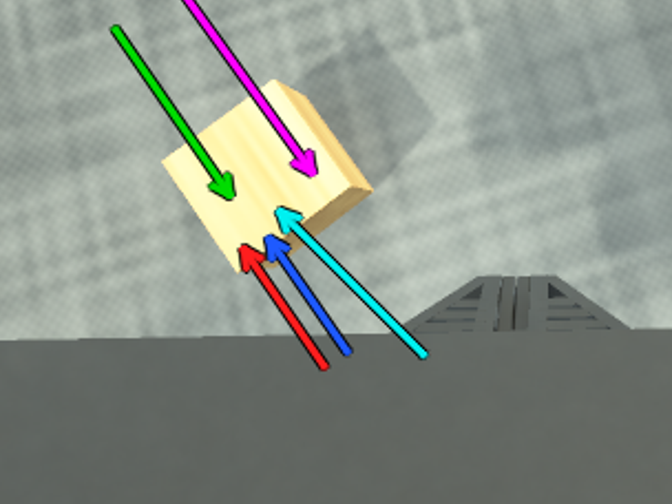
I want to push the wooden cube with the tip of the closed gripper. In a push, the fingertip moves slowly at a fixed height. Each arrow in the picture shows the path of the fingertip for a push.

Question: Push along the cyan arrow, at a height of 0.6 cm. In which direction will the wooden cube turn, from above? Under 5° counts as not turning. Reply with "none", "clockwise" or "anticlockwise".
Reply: clockwise
